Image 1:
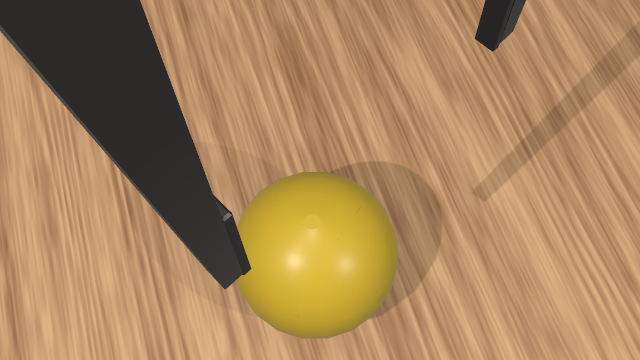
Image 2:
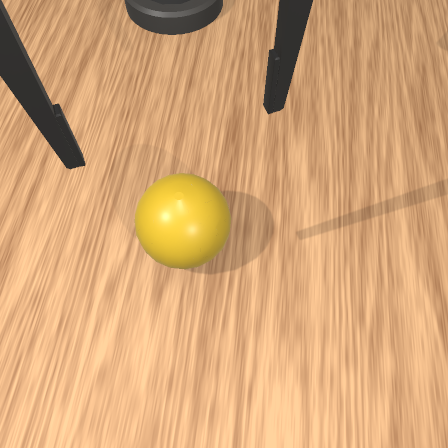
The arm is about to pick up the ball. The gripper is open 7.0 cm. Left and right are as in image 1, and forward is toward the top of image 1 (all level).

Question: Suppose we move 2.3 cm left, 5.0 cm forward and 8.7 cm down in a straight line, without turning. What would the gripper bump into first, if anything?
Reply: Nothing
